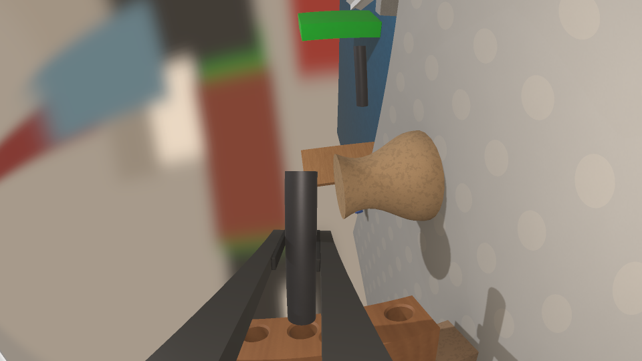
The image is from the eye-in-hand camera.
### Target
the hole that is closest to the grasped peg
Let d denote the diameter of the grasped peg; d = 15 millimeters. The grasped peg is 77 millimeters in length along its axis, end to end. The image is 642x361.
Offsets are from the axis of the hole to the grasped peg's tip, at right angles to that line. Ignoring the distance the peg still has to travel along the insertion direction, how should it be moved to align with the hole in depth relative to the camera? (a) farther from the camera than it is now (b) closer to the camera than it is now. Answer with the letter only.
a

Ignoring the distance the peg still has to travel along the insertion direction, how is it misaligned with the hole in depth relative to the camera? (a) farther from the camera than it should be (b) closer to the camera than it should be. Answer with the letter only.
b

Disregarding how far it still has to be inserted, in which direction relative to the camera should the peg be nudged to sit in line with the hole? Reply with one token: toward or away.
away

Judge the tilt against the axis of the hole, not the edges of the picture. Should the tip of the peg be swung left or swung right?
It should be swung right.

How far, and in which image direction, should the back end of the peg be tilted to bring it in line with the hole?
8° to the left

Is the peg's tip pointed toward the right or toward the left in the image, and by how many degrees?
Toward the left, 8°

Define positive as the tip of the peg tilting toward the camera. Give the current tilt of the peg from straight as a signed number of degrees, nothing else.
-2

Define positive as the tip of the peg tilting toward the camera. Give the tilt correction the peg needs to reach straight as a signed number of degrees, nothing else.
2
